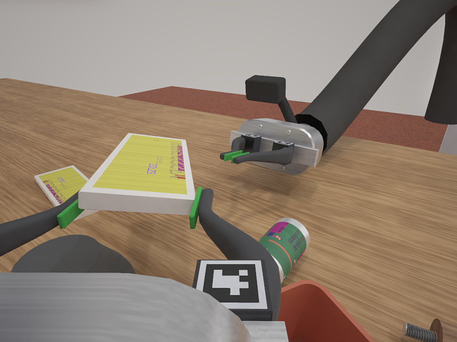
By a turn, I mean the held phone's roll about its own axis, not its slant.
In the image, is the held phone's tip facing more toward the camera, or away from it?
away
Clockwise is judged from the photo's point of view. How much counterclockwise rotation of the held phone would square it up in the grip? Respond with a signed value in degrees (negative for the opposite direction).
10
